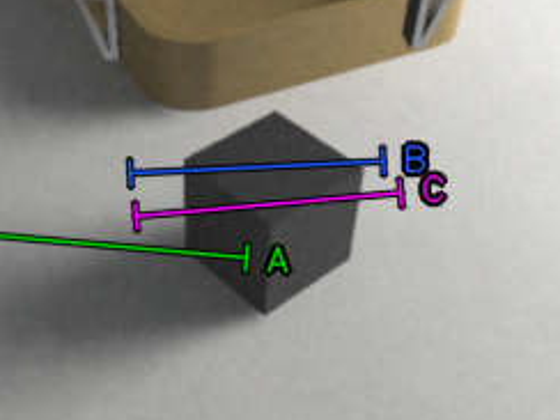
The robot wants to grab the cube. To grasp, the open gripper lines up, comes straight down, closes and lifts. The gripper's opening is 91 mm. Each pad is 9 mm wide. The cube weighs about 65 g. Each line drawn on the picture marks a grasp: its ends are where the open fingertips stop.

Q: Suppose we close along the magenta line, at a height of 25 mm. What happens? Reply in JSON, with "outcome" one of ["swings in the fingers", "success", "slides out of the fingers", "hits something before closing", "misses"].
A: {"outcome": "success"}
